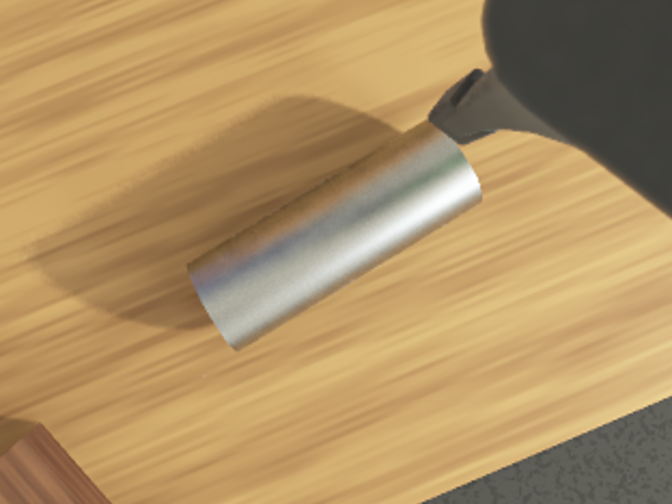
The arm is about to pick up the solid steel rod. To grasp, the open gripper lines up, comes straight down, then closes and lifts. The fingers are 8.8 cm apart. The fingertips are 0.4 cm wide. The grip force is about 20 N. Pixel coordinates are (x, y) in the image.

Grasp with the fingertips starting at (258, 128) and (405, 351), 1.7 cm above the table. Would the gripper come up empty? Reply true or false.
false
